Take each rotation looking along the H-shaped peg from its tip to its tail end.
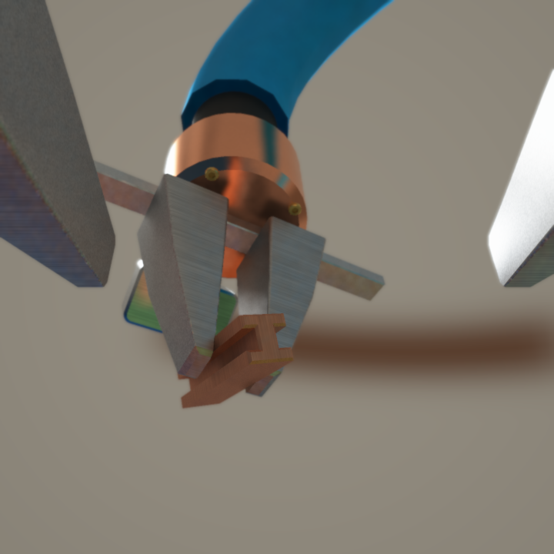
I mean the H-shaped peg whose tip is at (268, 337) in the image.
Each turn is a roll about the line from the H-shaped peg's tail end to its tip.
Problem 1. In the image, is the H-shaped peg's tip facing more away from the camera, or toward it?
toward
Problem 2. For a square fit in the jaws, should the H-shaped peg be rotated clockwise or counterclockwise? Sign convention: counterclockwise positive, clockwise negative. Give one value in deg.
-21
